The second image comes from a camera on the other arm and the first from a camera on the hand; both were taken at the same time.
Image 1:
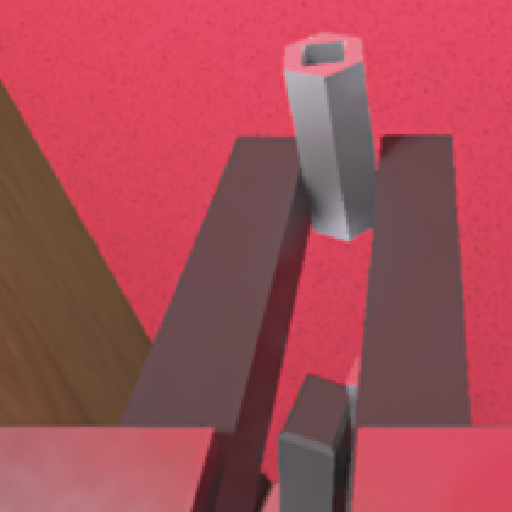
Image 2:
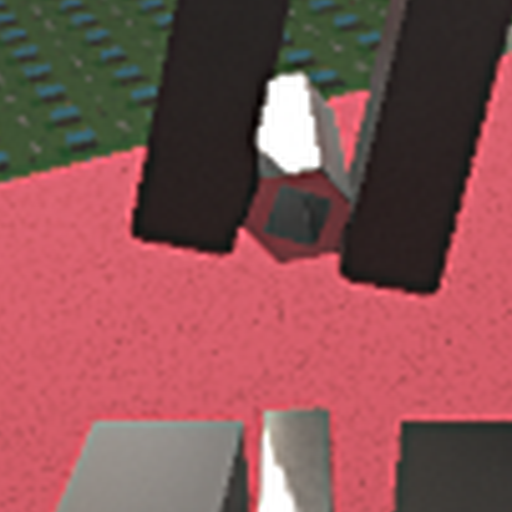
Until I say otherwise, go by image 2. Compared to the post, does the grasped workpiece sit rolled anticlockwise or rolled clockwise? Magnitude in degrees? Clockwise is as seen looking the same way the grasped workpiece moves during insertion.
22.8° anticlockwise

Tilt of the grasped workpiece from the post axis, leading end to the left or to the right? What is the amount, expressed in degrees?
3.0° right

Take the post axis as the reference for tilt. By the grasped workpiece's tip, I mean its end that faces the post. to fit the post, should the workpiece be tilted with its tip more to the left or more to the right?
left

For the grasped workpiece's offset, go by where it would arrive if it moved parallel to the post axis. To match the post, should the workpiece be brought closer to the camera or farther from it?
Farther

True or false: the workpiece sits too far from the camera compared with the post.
False

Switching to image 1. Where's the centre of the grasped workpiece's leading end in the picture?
[347, 214]

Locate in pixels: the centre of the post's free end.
[365, 373]

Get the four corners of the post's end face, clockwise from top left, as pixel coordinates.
[356, 356], [385, 363], [375, 390], [345, 383]

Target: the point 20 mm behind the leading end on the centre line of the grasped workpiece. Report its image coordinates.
[333, 120]

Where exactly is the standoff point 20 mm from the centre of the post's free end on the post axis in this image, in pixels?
[359, 307]

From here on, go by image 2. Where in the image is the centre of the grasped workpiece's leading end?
[298, 216]

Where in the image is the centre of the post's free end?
[298, 437]

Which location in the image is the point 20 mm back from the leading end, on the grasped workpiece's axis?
[290, 154]

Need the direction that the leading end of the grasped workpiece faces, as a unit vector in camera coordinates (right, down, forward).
[0.17, 0.39, -0.90]

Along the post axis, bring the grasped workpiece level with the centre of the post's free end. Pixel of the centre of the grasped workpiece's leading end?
[298, 424]

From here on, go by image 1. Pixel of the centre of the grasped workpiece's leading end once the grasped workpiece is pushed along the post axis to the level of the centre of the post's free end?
[363, 379]
